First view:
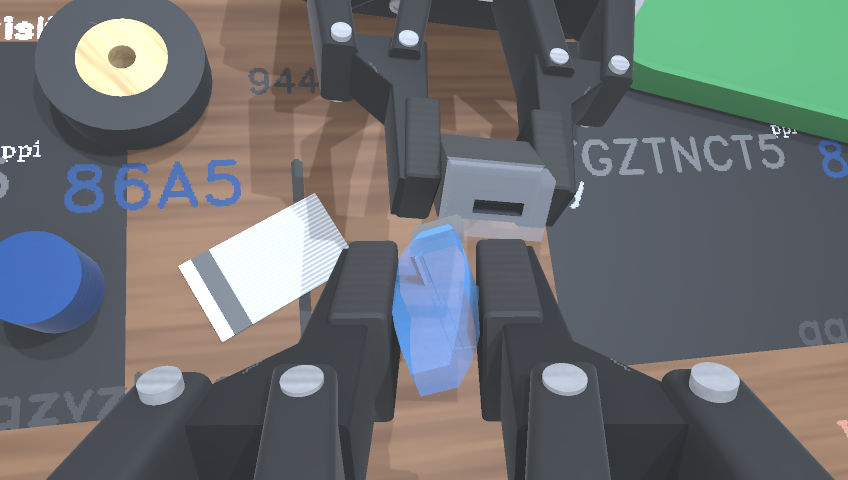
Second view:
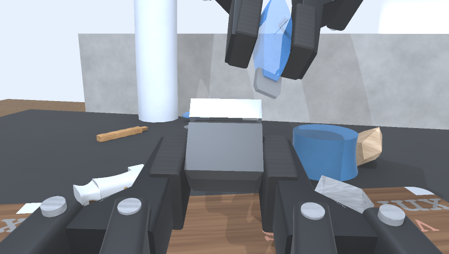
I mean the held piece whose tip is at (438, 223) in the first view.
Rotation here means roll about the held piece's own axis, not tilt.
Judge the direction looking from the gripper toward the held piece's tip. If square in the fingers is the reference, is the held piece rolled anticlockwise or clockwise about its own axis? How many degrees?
17.0 deg anticlockwise
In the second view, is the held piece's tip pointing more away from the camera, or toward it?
toward
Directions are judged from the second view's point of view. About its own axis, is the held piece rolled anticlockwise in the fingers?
no
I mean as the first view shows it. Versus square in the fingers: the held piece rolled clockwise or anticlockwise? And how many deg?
17.0 deg anticlockwise
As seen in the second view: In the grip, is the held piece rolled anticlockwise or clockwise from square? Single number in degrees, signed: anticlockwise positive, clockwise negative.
-17.0
